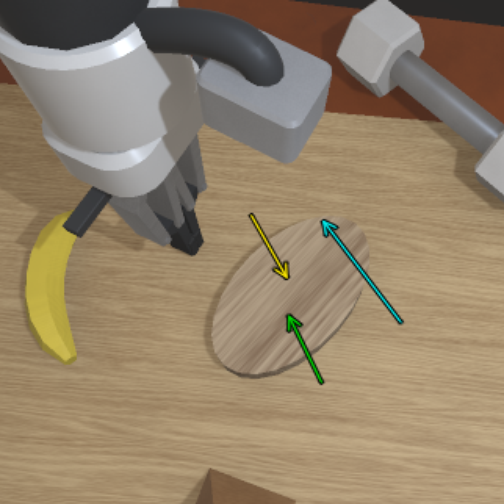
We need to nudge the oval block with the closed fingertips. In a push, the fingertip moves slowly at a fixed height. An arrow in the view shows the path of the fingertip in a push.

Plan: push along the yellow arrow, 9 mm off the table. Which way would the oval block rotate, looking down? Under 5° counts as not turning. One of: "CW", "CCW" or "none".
none
